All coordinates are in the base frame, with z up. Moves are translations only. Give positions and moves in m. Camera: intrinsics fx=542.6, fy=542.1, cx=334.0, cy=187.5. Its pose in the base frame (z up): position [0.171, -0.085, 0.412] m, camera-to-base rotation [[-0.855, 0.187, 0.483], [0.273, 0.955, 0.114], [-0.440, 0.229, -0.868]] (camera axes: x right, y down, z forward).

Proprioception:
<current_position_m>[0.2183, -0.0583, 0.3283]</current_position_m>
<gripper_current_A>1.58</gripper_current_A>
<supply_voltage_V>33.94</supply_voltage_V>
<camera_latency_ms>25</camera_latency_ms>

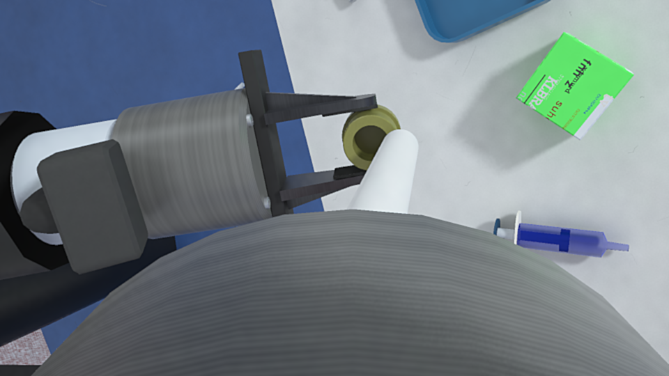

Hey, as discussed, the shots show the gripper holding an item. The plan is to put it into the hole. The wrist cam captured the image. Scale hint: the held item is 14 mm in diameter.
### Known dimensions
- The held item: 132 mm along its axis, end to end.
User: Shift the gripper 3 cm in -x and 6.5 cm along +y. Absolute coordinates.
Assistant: [0.1883, 0.0067, 0.3283]
